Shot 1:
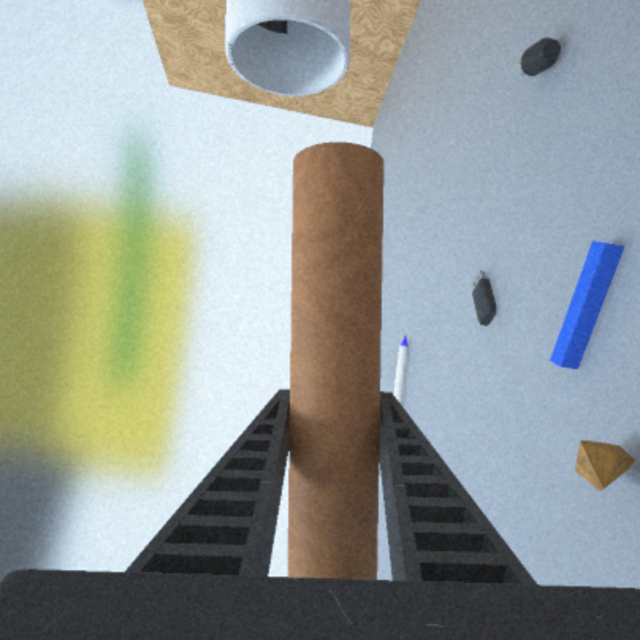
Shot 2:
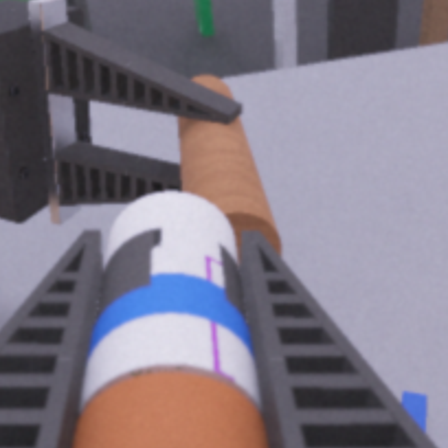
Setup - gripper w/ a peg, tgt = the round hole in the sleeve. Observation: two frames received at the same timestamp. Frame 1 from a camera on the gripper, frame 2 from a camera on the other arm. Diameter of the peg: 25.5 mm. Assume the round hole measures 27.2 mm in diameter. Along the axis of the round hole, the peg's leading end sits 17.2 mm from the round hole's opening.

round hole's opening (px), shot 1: [288, 61]
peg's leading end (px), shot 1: [338, 164]
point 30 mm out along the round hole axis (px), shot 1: [287, 187]
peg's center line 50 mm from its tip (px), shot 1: [335, 343]
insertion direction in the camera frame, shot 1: [0.01, -1.00, -0.04]
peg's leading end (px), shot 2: [235, 253]
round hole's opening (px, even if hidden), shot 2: [171, 247]
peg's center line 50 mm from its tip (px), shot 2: [219, 174]
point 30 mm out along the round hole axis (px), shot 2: [171, 191]
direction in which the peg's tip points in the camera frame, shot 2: [0.03, 0.48, -0.88]
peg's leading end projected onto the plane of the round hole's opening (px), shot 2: [241, 291]
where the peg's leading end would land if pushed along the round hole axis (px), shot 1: [339, 101]
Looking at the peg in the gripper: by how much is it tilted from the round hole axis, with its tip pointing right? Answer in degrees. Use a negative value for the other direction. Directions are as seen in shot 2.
1
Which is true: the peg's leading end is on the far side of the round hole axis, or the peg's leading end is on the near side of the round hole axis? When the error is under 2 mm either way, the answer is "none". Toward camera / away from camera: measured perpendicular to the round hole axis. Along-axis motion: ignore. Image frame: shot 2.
far side
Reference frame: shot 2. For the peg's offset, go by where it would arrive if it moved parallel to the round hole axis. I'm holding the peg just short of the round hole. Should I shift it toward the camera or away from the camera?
I should shift it toward the camera.
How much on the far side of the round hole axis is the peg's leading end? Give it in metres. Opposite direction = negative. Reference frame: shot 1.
0.0164
